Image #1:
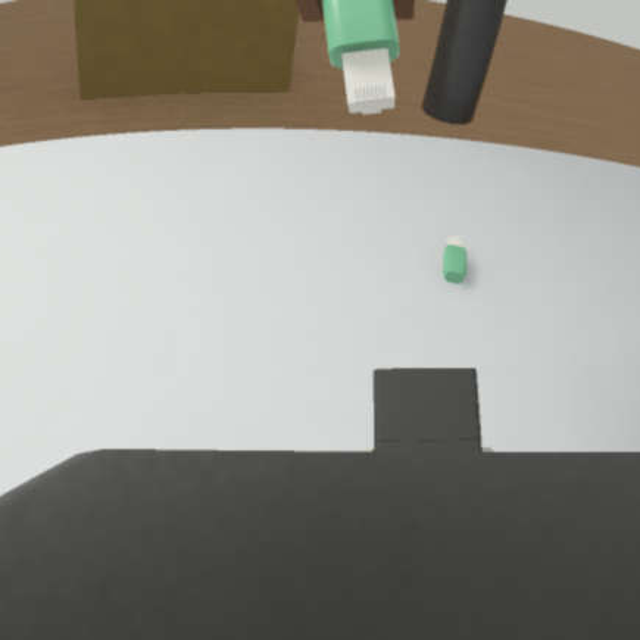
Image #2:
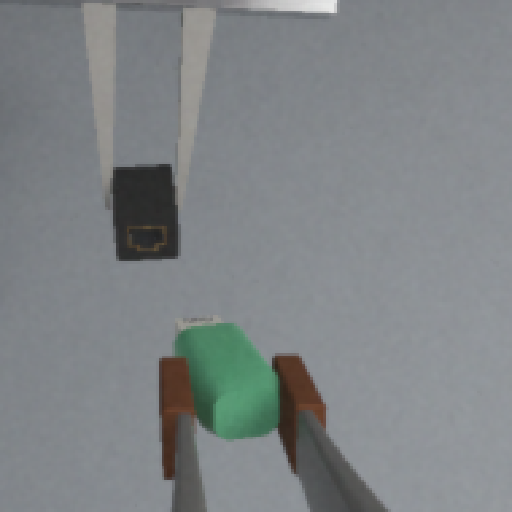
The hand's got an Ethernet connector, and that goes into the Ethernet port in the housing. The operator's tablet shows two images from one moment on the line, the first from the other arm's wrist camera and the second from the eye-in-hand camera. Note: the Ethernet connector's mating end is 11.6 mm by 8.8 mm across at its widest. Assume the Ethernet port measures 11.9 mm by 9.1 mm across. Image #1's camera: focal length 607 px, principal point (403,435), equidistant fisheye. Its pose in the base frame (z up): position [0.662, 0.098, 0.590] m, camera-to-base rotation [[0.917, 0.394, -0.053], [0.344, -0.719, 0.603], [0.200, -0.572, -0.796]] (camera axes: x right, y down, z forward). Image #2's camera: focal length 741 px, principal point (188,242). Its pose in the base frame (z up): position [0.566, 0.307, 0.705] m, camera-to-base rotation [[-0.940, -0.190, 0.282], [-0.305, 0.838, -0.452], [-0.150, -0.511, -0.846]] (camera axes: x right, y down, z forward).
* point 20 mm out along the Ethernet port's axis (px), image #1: (418,308)
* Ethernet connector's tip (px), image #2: (197,328)
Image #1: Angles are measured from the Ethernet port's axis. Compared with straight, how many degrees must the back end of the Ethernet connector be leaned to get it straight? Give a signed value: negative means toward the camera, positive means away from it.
+24°
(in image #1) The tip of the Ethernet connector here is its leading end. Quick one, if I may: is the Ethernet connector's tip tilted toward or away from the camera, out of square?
Away
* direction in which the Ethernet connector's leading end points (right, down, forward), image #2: [-0.20, -0.25, 0.95]
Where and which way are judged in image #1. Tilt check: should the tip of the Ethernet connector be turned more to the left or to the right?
left
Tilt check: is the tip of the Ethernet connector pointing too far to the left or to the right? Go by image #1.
right
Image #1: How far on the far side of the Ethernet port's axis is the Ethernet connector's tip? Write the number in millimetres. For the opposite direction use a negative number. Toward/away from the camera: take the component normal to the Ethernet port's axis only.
-21.8
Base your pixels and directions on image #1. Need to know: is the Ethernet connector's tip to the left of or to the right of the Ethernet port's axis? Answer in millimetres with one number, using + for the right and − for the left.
-10.2
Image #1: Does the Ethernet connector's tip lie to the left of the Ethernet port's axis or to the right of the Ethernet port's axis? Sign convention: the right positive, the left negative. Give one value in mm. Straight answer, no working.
-10.2
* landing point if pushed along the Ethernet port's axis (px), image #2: (177,184)
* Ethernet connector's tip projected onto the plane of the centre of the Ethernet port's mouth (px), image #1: (373,348)
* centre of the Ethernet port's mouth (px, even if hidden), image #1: (422,385)
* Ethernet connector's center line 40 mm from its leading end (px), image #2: (236,395)
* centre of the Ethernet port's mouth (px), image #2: (146,236)
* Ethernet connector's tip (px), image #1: (371,105)
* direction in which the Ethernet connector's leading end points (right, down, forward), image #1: [0.13, 0.98, 0.14]
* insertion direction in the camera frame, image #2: [-0.09, -0.62, 0.78]
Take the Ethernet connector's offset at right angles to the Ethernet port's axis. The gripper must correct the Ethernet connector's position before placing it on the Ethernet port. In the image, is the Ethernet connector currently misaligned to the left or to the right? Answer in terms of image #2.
To the right
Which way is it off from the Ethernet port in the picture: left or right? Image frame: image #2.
Right
